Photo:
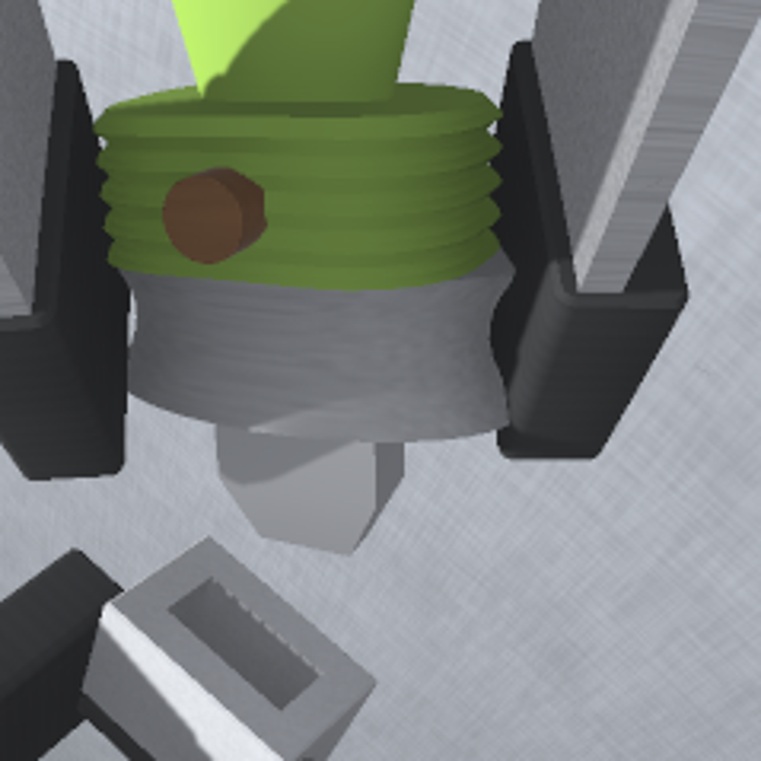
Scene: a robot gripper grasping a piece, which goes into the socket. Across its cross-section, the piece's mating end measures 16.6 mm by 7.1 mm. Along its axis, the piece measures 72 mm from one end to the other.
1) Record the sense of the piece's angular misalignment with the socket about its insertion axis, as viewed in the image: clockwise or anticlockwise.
anticlockwise

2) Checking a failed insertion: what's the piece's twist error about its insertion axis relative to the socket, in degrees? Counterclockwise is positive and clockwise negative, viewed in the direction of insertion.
10°

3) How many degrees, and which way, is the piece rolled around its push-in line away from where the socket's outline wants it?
10° counterclockwise.

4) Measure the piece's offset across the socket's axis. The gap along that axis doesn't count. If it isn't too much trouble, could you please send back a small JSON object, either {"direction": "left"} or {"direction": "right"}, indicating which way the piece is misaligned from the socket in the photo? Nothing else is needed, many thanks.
{"direction": "right"}

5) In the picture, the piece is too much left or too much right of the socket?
Too much right

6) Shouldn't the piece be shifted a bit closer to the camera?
Yes

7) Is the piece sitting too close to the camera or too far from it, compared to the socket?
Too far

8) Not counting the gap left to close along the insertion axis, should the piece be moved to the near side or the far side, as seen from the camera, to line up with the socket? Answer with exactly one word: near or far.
near

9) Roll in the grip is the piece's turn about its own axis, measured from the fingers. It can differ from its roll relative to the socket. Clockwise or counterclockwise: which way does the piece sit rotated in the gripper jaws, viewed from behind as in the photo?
Clockwise

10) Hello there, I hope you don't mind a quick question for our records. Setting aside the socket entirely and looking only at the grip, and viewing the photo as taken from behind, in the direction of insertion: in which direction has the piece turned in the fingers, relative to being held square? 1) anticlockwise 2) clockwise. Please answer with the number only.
2

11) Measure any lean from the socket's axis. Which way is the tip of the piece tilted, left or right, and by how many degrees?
Right, 24 degrees

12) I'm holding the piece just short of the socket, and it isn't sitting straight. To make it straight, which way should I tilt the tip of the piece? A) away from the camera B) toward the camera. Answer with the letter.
A

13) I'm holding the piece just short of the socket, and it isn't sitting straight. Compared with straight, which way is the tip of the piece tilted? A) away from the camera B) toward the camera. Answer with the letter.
B
